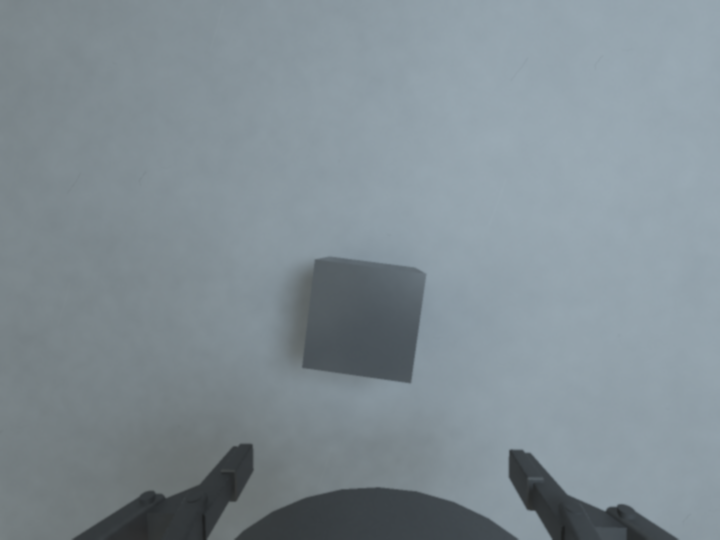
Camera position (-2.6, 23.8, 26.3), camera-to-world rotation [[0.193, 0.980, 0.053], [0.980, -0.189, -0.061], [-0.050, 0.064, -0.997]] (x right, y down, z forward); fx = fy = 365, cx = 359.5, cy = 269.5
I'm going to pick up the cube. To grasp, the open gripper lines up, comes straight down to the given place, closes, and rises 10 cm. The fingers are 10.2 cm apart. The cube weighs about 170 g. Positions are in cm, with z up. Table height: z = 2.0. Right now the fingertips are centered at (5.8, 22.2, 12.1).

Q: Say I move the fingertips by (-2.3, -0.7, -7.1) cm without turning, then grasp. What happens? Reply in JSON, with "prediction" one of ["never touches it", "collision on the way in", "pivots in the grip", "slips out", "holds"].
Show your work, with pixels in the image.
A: Open fingertips: (275, 354) and (447, 356)
Their height above the table: 3.0 cm
Way in: clear.
The fingers overlap it by 2.7 cm from their tips.
Width at the pads: 5.8 cm
Once gripped, the pads press on it head-on.
Weight: about 170 g
Center of mass: (365, 311), 2.7 cm horizontally from the middle of where it's gripped
The pads can hold that.
Answer: {"prediction": "holds"}
